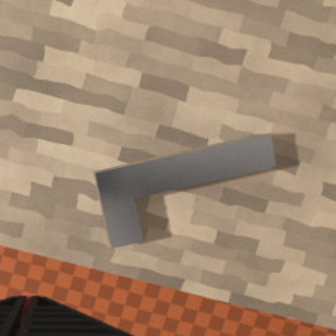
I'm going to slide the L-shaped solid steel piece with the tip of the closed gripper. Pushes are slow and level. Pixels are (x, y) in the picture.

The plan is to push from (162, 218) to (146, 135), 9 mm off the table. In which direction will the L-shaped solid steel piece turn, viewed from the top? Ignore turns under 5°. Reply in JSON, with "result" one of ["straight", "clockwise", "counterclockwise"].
{"result": "clockwise"}

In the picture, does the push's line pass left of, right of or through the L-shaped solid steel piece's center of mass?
Left of it

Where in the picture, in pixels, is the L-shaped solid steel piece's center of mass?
(168, 180)
